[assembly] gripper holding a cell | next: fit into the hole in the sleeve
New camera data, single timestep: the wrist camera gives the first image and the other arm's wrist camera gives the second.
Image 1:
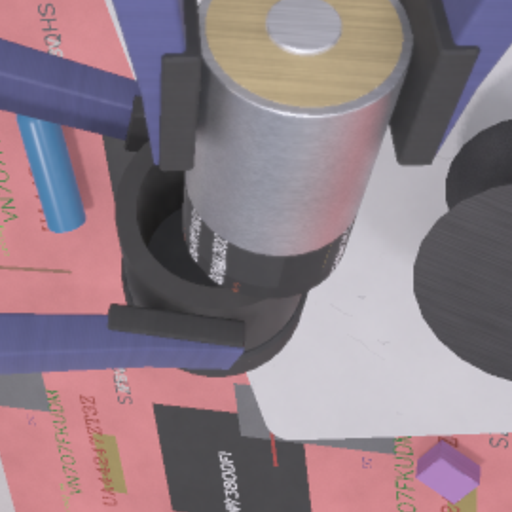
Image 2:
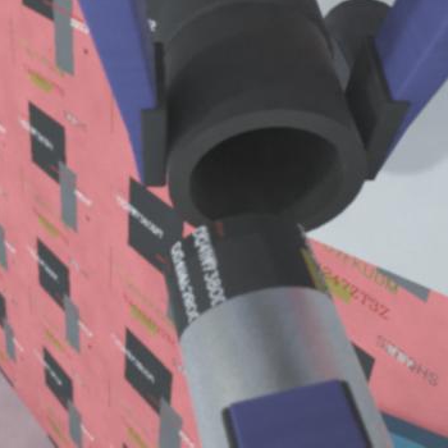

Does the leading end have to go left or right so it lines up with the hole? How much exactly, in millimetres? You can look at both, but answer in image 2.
right, 10 mm
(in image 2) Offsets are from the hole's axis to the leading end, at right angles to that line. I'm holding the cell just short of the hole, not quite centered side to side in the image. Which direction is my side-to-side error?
Leftward.
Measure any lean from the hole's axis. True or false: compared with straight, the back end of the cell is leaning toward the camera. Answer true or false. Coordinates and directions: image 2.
false
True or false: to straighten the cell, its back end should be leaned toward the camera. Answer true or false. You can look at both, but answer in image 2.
true
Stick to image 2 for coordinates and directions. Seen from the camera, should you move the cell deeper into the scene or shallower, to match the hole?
Shallower
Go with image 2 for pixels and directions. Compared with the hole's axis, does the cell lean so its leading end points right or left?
left
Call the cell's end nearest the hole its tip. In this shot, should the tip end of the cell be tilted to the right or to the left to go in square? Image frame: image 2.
It should be tilted to the right.
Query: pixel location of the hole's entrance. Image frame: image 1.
(216, 208)
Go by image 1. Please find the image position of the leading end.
(264, 224)
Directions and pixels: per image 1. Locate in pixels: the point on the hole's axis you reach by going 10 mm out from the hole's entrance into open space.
(217, 191)
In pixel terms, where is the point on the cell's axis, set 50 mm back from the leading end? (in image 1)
(294, 72)
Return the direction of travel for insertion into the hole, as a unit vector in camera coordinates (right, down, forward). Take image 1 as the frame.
[0.09, 0.46, 0.88]
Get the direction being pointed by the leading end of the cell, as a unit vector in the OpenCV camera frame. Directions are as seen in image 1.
[0.04, 0.58, 0.81]
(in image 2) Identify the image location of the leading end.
(234, 257)
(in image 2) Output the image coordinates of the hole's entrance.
(266, 183)
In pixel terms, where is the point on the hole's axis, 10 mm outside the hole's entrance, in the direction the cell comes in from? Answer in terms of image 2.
(273, 217)
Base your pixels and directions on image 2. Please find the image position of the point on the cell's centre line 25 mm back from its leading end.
(267, 362)
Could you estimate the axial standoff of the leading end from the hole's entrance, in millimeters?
13 mm
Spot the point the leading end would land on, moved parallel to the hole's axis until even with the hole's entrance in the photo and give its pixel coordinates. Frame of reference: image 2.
(228, 211)
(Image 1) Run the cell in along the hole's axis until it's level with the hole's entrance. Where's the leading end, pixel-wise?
(260, 247)
